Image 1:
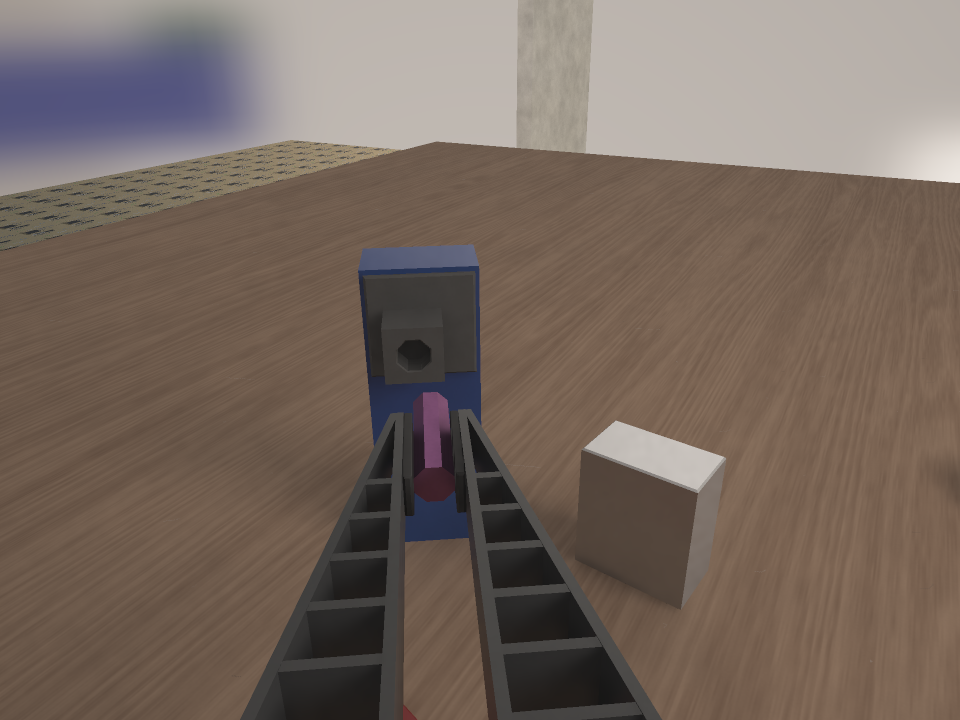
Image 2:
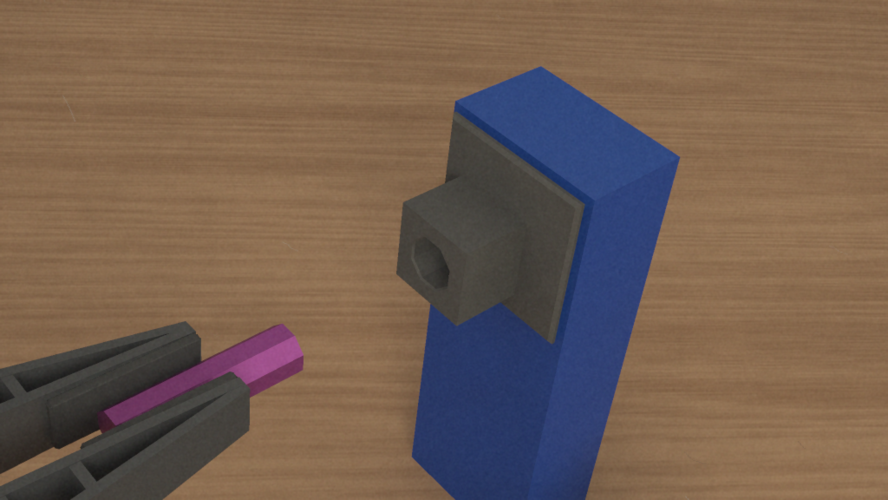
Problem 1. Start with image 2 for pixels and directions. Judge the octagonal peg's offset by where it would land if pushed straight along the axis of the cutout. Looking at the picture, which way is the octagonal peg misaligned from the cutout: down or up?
Down
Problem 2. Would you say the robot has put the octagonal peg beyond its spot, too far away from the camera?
No
